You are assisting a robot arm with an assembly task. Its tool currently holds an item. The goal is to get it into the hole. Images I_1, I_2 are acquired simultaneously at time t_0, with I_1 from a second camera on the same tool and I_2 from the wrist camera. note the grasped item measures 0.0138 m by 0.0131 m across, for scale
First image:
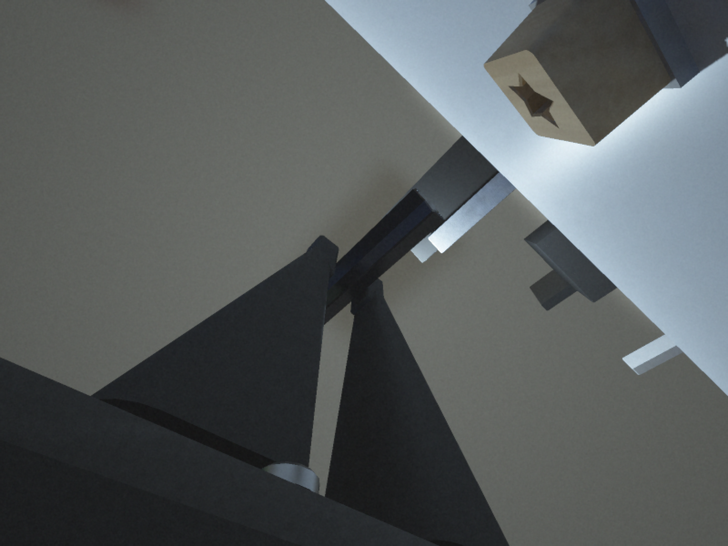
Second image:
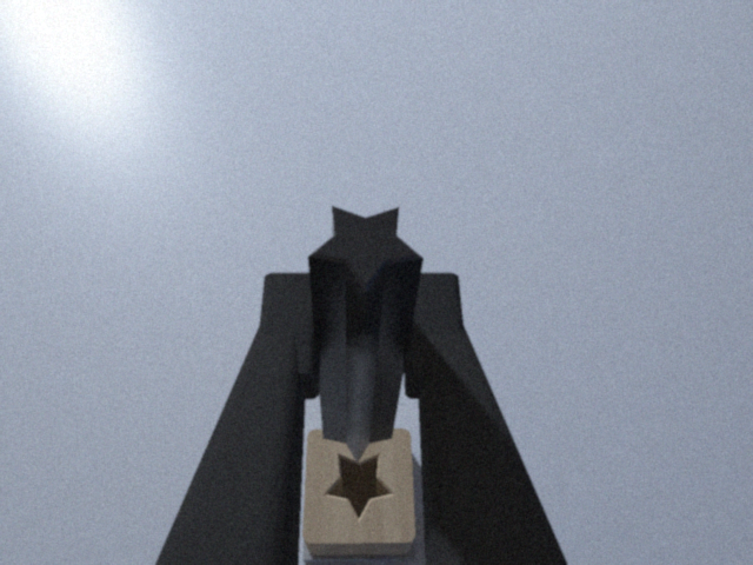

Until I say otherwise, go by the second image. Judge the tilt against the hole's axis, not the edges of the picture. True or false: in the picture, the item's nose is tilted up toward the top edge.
False
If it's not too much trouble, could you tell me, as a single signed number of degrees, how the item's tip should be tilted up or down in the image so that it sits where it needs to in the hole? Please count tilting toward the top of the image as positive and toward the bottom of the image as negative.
+2°
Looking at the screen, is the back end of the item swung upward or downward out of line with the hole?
upward
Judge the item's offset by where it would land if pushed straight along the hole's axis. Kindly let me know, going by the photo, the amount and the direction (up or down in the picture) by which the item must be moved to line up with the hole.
Down, 1.7 mm
